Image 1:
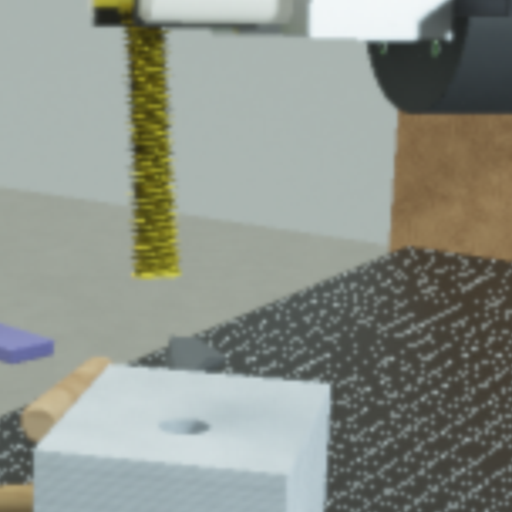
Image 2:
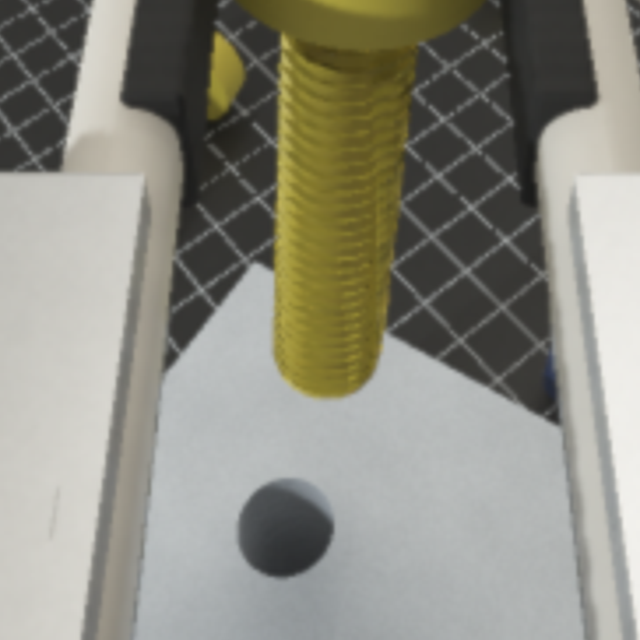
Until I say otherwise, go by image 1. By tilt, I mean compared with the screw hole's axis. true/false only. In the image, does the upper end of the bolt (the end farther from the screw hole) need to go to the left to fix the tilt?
false

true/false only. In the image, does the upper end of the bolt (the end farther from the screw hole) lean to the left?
true

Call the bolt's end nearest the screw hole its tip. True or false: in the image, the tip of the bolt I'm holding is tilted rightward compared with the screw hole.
True

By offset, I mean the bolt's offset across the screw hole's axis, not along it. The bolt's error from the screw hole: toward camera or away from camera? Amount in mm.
Away from camera, 9.3 mm.

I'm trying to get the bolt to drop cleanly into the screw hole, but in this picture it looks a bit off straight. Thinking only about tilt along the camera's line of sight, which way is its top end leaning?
Away from the camera

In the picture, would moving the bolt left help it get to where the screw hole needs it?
No

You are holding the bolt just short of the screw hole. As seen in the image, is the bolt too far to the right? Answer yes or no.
No
